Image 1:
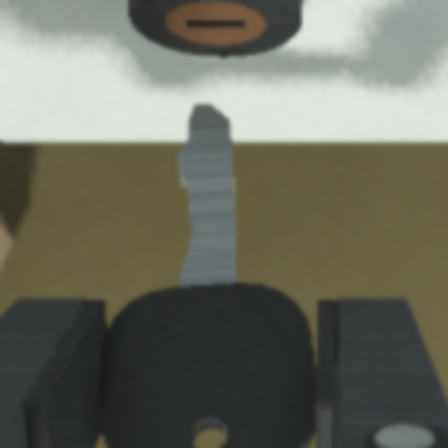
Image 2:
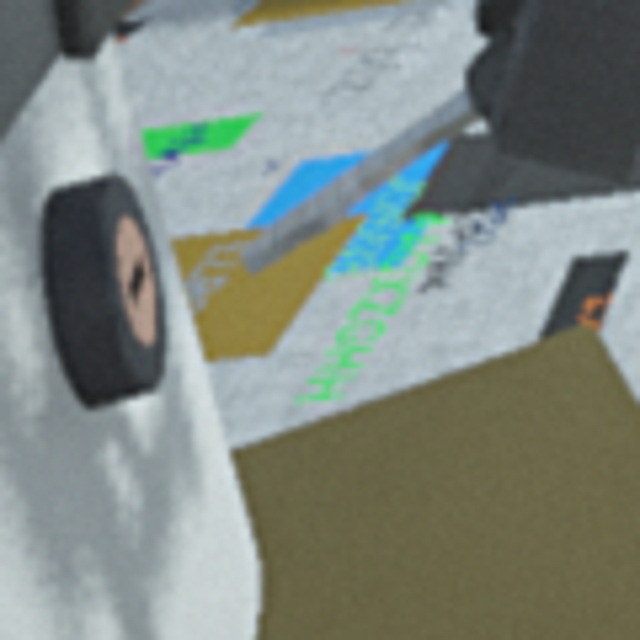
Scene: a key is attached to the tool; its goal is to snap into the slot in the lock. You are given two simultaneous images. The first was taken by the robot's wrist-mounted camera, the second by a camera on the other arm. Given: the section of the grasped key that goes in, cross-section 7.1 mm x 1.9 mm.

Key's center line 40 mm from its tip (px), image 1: (208, 378)
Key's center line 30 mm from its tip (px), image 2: (487, 94)
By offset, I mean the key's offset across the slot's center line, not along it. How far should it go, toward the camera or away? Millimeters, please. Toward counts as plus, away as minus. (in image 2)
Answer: -1.2 mm
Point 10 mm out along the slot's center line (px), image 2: (233, 254)
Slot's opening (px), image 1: (216, 23)
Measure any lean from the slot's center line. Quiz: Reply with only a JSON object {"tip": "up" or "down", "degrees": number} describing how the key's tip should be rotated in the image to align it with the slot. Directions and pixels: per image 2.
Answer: {"tip": "up", "degrees": 21}
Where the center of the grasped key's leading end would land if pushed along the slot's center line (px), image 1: (204, 26)
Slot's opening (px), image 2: (136, 280)
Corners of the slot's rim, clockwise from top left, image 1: (184, 19), (245, 19), (246, 27), (187, 27)
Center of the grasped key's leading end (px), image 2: (247, 264)
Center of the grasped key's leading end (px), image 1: (203, 108)
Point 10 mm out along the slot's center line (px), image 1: (214, 95)
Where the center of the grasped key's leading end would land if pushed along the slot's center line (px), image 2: (136, 293)
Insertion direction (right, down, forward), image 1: [0.00, -0.99, 0.17]
